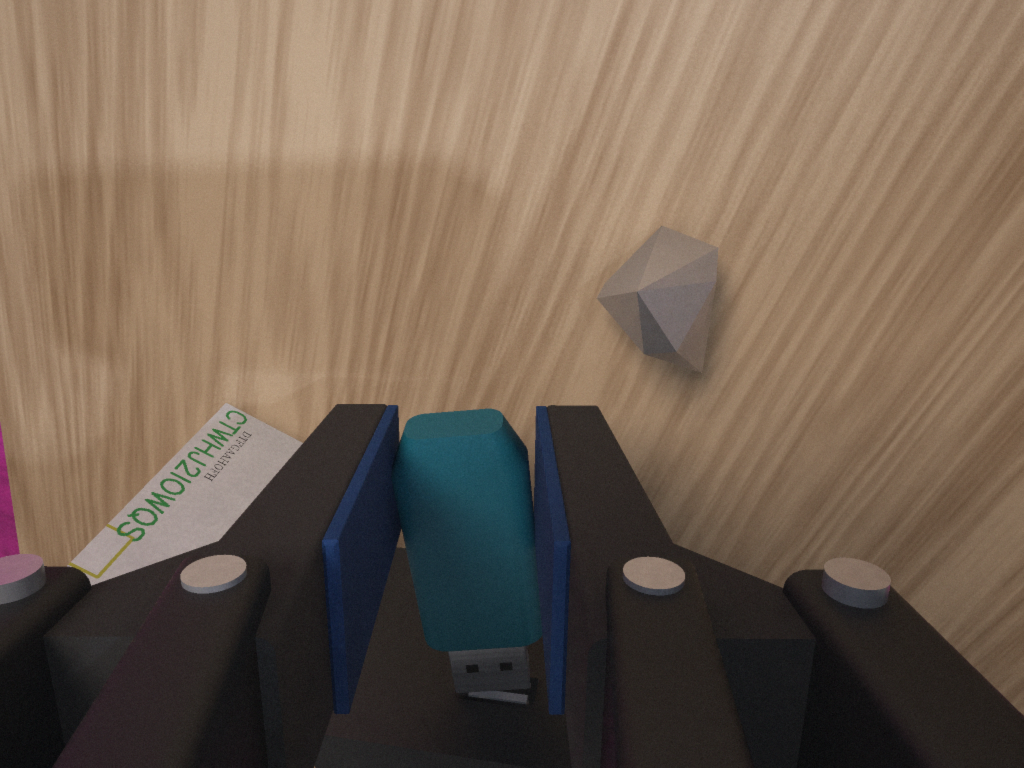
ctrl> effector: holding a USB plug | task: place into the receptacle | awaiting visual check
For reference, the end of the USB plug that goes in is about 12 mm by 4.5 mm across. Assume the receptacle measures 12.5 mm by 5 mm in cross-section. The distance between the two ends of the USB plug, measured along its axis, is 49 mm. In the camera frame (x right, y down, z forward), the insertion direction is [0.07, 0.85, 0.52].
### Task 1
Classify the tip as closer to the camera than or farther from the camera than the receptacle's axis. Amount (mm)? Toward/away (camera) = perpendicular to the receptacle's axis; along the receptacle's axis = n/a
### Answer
farther, 0.5 mm
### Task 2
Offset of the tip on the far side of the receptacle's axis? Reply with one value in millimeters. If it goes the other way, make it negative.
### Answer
0.5
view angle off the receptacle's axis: 37°
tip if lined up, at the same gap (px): (498,682)
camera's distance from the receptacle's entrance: 12.9 cm
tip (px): (493,680)
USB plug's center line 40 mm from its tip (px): (462,481)
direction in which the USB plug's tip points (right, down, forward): [0.09, 0.87, 0.49]
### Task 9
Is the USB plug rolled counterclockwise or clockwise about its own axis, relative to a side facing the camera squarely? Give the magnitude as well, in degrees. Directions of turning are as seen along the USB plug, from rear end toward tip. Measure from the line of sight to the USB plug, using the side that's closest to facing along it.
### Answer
clockwise, 8°
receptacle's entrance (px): (498,686)
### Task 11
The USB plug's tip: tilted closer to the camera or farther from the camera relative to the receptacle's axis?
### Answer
closer
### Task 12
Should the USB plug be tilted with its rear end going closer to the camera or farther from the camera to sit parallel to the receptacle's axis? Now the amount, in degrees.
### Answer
closer, 2°
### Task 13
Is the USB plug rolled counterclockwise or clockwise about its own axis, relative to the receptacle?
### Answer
counterclockwise
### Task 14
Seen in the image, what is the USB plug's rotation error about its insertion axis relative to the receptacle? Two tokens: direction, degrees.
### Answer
anticlockwise 12
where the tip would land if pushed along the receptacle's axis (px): (493,684)
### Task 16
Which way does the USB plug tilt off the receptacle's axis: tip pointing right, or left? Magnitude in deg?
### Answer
right, 1°
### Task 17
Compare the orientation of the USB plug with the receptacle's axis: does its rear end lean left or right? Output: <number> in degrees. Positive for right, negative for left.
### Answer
-1
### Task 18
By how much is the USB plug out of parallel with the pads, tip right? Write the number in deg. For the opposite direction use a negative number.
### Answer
6
